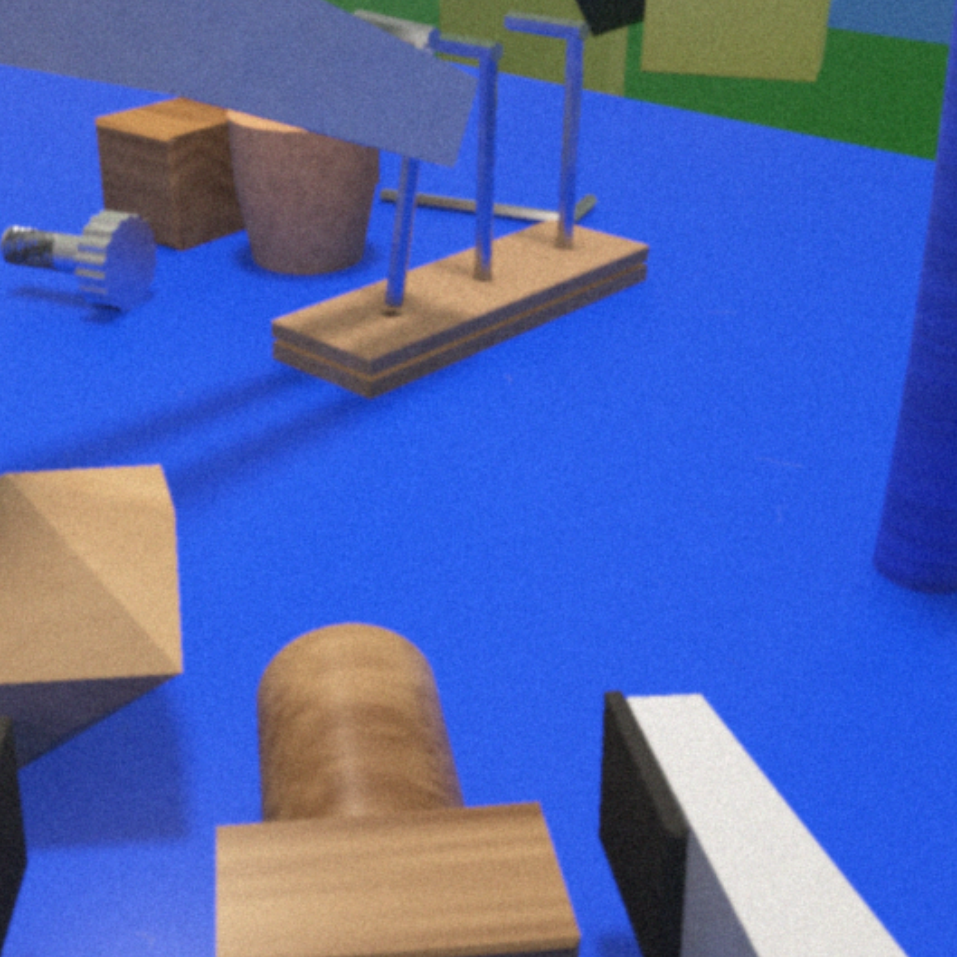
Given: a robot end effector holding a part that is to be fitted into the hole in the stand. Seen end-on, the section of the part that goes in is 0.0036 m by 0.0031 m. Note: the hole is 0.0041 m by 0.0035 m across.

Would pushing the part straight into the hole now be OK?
Not yet. Swing the part's upper end 7° left and 3° towards the camera, pivoting on its lower end. Then slide it straight in.
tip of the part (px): (393, 305)
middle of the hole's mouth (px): (391, 313)
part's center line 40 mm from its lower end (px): (420, 81)
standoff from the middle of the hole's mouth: 2 mm
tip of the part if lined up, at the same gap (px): (391, 304)
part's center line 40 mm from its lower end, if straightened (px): (393, 82)
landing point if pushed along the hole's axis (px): (393, 313)
